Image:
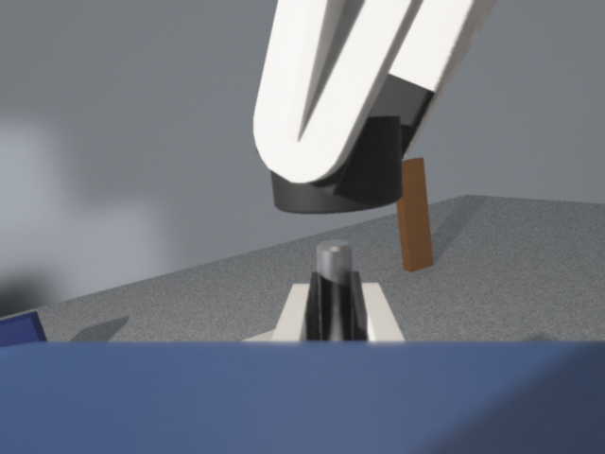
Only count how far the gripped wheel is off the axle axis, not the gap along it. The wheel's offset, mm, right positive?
1.1 mm

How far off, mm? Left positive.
-1.1 mm

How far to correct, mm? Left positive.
1.1 mm

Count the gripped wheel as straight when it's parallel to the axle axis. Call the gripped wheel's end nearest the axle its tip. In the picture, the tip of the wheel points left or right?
right

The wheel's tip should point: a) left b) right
a

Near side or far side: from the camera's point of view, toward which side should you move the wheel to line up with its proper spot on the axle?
Near side

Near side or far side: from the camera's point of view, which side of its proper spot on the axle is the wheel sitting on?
Far side

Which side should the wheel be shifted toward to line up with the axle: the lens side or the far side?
the lens side
